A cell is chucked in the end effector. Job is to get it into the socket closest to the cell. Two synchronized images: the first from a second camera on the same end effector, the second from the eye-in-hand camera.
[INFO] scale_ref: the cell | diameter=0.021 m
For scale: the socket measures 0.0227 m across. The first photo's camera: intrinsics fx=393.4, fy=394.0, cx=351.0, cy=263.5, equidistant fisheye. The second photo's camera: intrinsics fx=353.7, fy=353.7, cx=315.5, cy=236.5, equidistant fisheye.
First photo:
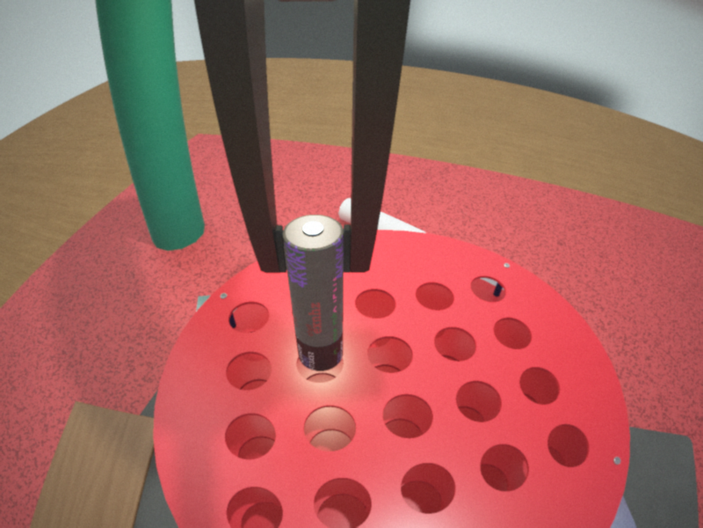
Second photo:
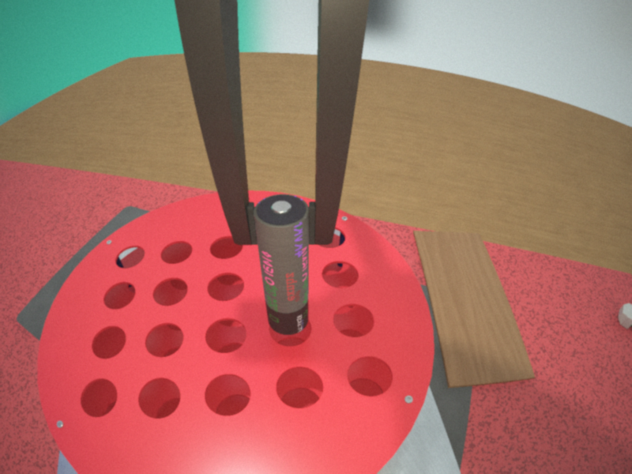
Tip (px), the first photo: (320, 353)
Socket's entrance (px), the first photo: (319, 363)
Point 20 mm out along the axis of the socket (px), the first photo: (317, 337)
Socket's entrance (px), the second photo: (290, 328)
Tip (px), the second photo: (288, 318)
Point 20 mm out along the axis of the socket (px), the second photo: (288, 305)
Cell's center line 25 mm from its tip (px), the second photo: (286, 287)
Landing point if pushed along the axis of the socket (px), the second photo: (288, 327)
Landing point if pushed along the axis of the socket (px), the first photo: (321, 363)
